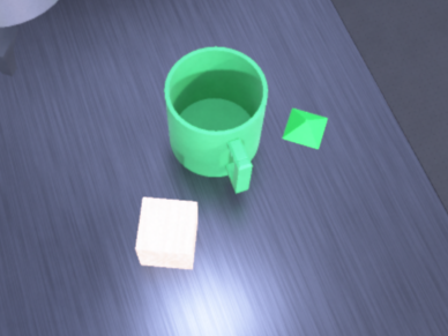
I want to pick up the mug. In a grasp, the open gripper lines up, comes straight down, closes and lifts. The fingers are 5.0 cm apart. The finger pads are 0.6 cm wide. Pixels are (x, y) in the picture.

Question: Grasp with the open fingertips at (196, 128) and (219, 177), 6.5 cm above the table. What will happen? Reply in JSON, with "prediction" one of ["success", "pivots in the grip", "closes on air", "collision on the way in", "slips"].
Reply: {"prediction": "success"}
